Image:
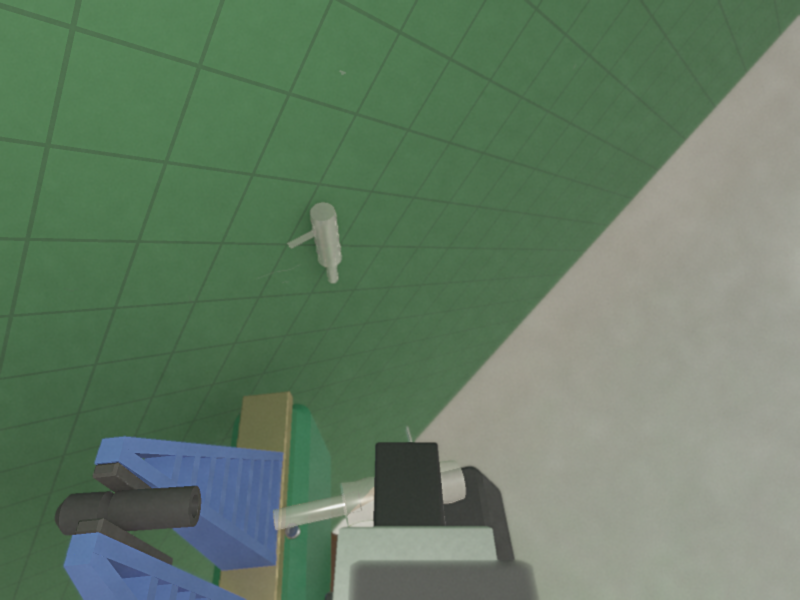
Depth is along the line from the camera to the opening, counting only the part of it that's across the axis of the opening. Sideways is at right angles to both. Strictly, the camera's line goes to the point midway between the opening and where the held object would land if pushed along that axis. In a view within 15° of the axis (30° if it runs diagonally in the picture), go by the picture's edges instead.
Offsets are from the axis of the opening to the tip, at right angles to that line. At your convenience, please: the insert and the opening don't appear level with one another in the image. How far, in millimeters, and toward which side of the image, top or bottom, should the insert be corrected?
Toward the top, 3 mm

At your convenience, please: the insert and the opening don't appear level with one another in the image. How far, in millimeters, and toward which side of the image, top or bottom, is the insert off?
Toward the bottom, 3 mm

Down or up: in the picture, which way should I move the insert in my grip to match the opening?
up

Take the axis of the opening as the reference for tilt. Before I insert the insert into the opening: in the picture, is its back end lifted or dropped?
Lifted

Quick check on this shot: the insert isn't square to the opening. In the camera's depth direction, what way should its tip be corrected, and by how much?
Away from the camera, 7°

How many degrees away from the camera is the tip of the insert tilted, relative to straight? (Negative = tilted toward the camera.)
-7°

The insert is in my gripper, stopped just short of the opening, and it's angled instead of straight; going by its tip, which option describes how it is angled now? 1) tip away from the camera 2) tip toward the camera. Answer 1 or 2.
2
